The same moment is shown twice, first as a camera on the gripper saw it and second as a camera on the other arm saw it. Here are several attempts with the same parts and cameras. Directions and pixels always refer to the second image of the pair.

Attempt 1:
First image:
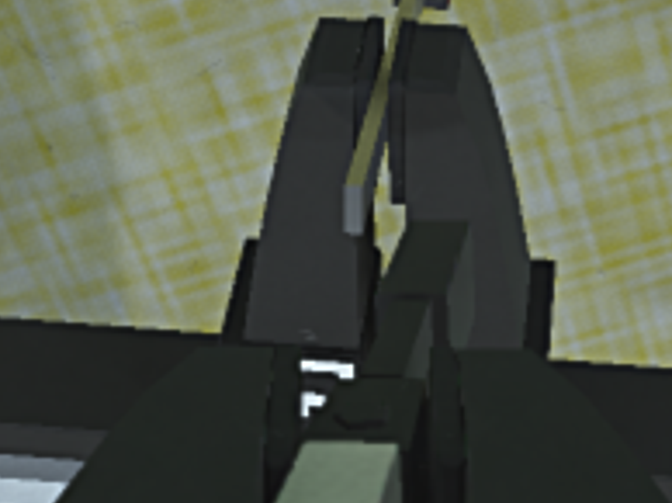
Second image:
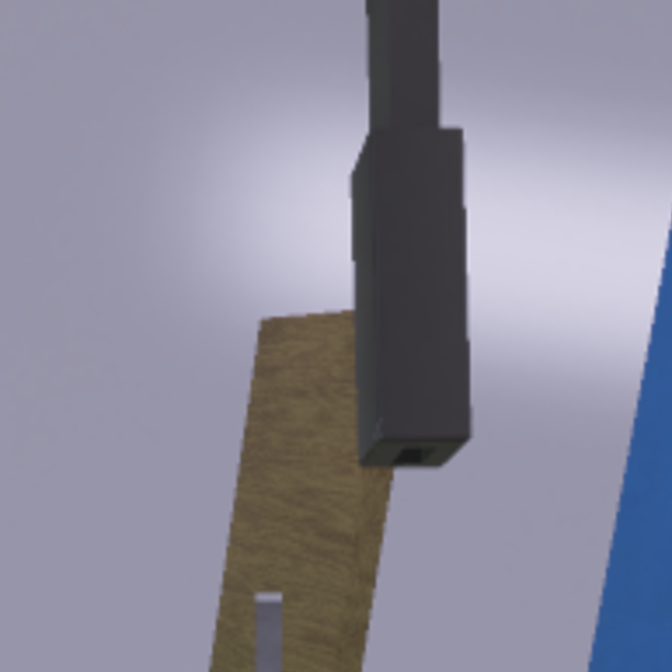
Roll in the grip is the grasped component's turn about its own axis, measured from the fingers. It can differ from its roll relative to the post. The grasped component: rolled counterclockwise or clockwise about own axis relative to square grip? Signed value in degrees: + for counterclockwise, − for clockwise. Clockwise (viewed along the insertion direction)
4
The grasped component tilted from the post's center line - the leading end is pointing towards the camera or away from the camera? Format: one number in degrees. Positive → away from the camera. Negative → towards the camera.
-11
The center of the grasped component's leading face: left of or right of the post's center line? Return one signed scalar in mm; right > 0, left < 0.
9.2

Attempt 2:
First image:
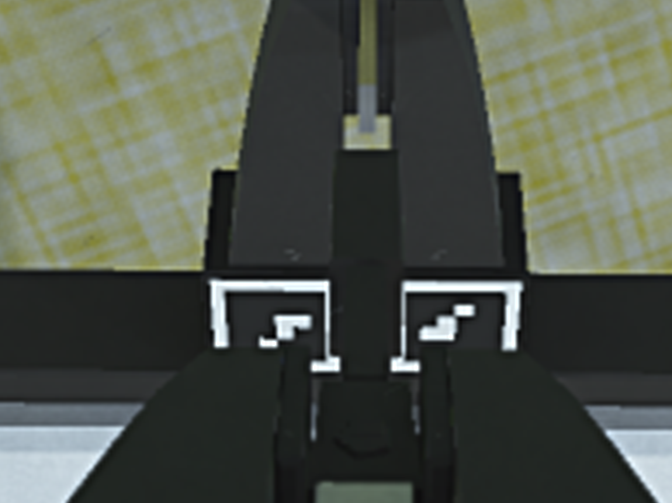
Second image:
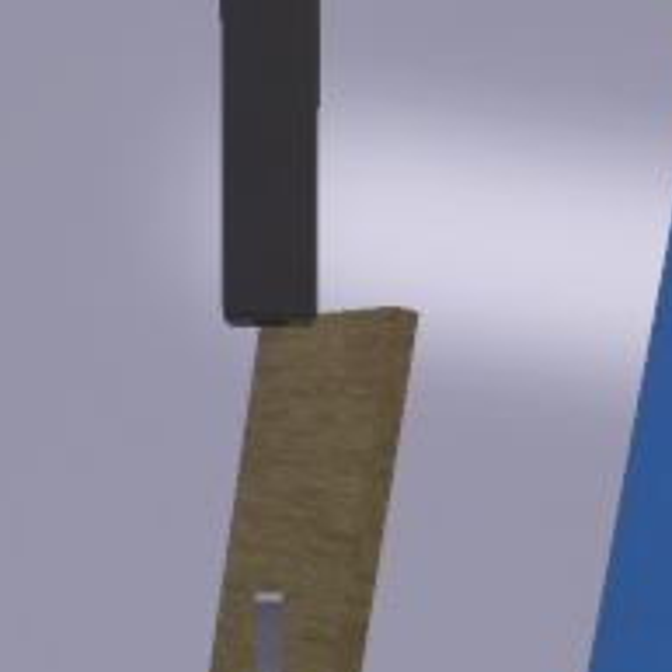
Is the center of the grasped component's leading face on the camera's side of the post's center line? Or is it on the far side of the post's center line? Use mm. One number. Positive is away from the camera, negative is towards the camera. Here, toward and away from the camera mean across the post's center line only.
-0.1
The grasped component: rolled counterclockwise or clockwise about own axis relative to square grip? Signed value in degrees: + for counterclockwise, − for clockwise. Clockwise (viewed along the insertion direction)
0
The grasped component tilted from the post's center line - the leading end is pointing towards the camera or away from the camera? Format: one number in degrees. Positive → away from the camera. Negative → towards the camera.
0
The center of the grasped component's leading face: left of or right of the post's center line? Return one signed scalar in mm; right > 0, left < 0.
0.1

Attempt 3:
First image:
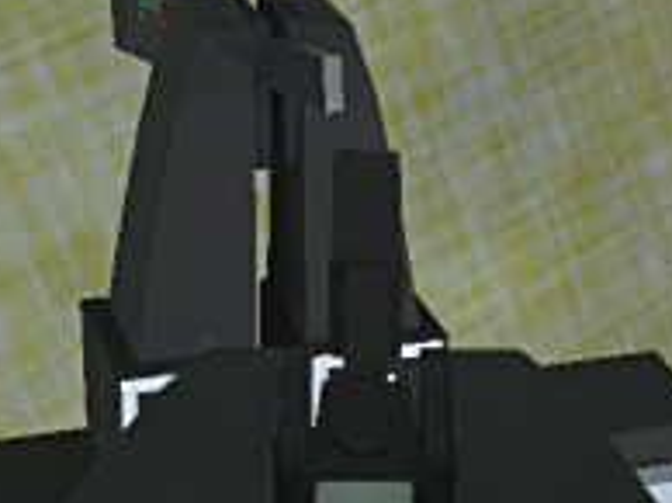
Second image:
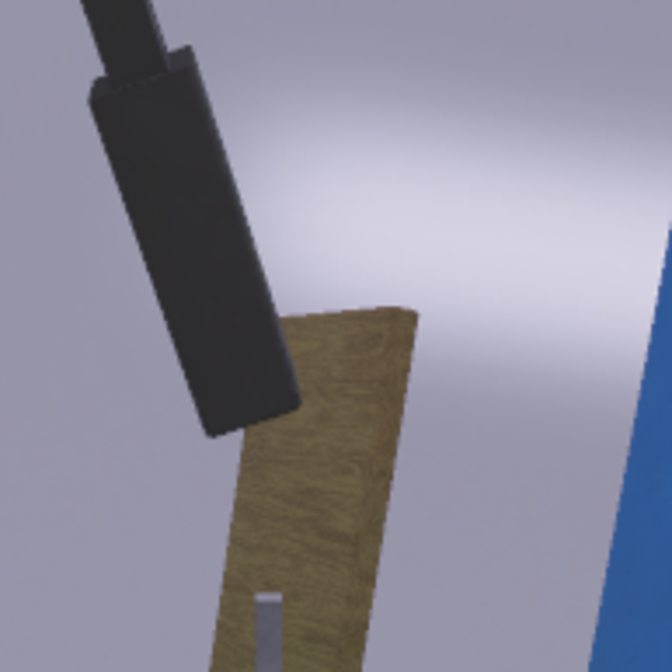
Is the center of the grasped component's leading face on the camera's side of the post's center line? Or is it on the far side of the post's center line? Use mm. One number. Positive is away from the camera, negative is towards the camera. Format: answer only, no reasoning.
-8.4
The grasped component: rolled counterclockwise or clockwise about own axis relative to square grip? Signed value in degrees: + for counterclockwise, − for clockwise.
0
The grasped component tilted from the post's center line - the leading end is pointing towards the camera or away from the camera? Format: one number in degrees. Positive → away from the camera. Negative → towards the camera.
18
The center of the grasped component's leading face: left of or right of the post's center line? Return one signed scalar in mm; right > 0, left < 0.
-1.0

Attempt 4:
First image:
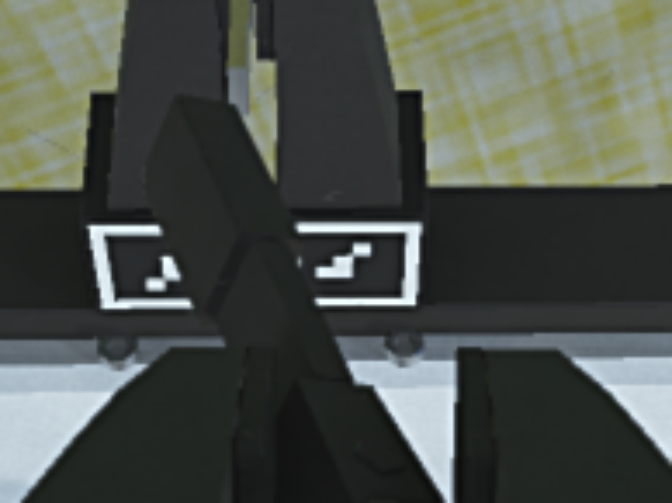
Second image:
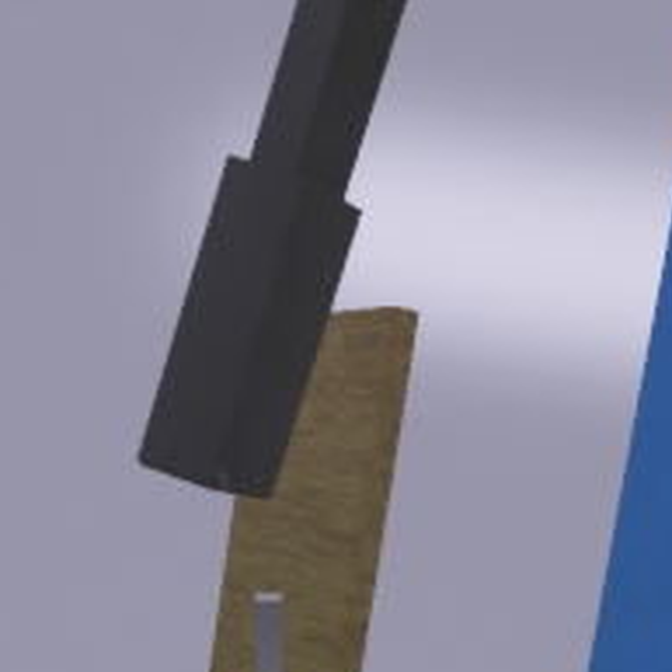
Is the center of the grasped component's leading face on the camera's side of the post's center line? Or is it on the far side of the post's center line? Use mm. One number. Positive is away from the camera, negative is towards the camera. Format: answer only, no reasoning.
0.1
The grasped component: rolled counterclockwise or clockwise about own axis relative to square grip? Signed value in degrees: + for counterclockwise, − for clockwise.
-25
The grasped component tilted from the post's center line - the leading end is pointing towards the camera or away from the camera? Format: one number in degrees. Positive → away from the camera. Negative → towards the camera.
2
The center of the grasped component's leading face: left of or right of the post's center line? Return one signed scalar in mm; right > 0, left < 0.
-4.2
